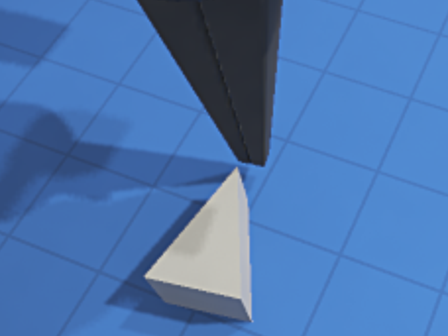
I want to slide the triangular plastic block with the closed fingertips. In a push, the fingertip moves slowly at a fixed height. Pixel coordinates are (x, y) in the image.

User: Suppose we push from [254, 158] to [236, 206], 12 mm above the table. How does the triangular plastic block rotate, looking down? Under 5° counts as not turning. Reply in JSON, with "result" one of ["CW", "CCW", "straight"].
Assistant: {"result": "straight"}

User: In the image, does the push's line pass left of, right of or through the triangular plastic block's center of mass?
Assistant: Through it

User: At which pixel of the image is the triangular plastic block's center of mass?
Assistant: [215, 259]

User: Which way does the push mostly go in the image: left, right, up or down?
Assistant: down
